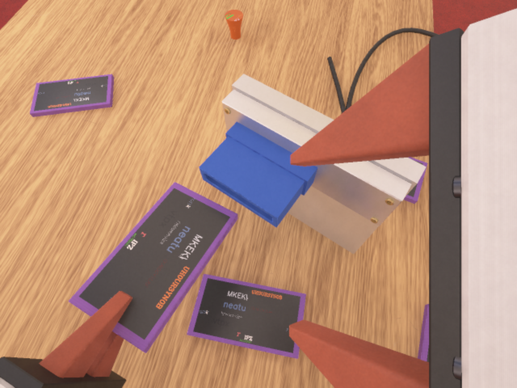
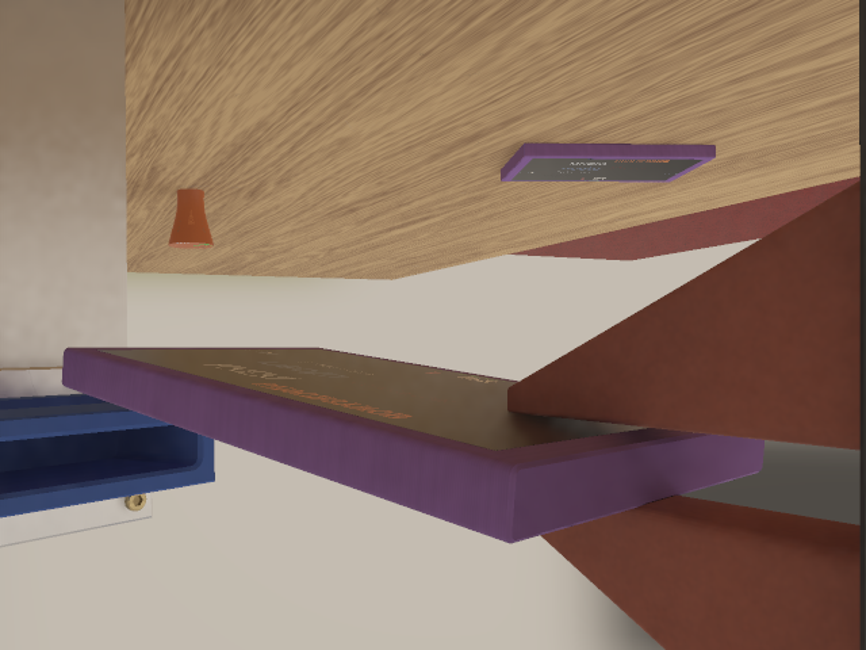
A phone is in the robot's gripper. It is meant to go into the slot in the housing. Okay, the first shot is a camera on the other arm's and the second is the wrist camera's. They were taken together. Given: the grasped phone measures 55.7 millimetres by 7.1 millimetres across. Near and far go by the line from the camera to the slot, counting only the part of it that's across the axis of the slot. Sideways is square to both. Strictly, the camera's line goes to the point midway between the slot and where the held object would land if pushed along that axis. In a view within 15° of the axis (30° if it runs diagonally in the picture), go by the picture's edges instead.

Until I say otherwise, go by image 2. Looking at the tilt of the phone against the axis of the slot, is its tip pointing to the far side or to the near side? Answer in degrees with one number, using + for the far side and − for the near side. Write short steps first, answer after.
Tip at (205, 364)
50 mm back along its center line: (368, 401)
If it were straight, that would be at (395, 359)
The difference has a component of 21.5 px to the near side
At about 4.15 px/mm, that's 21.5 / 4.15 = 5.2 mm
Its back end leans asin(5.2 / 50) = 6° that way, so its tip points to the far side
So: 6

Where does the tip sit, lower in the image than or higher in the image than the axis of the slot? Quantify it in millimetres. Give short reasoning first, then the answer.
Tip at (205, 364), slot at (66, 460)
Gap along the axis ≈ 8.8 mm
Pushed straight in, it lands at (179, 365)
Its miss has a component of 98.2 px toward the top of the picture
Scale that way ≈ 5.18 px/mm
Offset = 98.2 / 5.18 = 19.0 mm
So: 19.0 mm higher

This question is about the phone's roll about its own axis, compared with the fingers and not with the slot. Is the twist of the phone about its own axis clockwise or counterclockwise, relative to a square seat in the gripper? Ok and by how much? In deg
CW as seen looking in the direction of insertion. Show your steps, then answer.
Across its tip, its midline runs from (204, 379) to (206, 348)
Square in the fingers, that would run from (204, 379) to (206, 348)
So it's rolled about 0°
So: 0°

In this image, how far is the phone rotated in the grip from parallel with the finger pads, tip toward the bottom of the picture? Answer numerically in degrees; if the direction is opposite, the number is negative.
-5

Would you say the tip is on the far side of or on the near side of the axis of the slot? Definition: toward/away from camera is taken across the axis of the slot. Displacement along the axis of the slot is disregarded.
Far side

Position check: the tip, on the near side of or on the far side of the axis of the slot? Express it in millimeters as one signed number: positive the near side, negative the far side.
-22.2

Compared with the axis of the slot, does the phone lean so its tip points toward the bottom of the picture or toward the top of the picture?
Up

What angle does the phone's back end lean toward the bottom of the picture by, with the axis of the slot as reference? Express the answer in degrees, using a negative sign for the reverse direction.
8
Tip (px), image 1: (205, 199)
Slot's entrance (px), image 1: (237, 197)
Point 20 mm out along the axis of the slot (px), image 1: (218, 219)
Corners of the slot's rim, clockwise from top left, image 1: (203, 173), (272, 217), (271, 222), (205, 179)
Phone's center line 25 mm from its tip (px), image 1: (185, 225)
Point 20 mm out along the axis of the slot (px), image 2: (127, 467)
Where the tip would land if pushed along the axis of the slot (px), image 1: (213, 191)

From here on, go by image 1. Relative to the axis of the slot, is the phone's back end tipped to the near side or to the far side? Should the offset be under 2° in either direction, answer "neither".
Near side

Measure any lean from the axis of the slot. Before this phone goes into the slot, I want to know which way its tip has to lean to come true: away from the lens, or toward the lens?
Toward the lens

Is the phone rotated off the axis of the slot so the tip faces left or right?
Left

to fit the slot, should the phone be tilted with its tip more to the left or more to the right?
right
